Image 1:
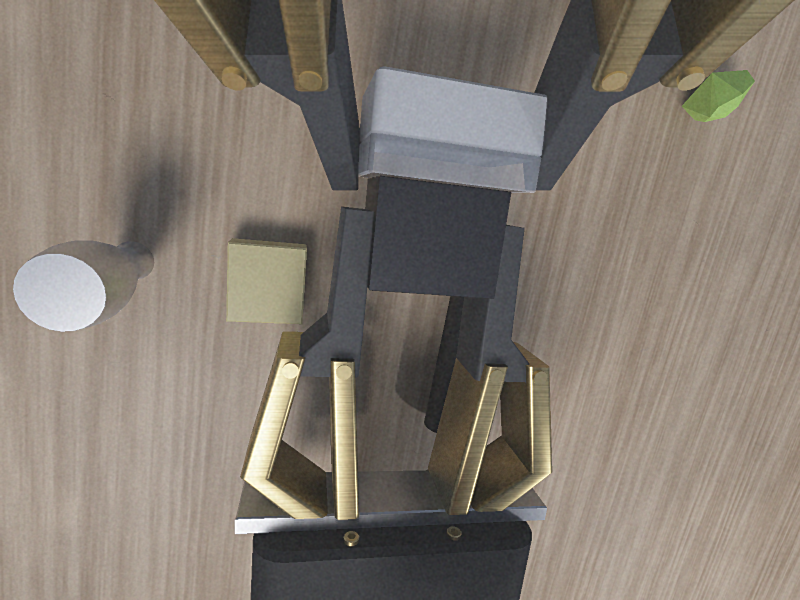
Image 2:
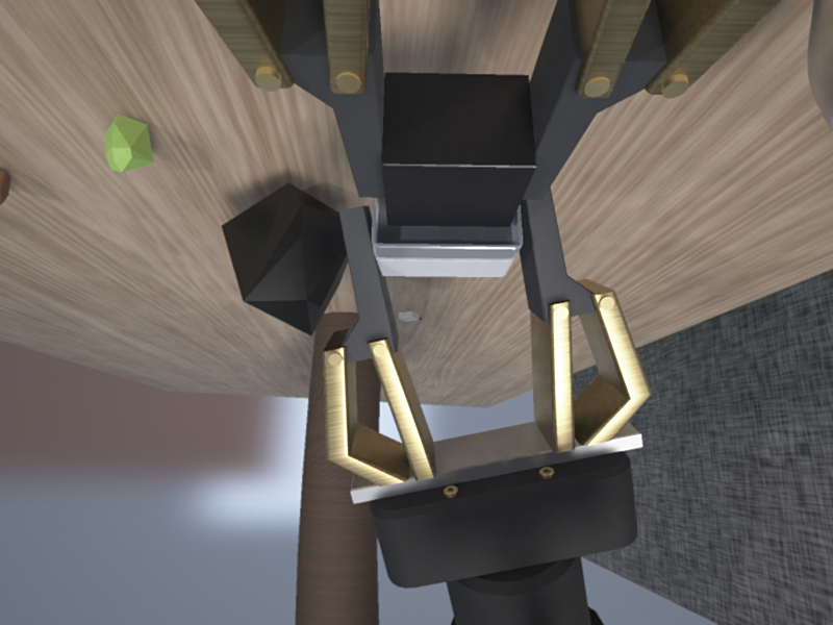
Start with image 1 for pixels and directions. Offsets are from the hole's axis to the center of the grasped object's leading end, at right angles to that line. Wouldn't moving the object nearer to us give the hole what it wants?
Yes

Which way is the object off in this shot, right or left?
It's off to the left.

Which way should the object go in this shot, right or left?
It should go right.

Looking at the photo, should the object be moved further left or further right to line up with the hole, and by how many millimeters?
Further right, 1 mm
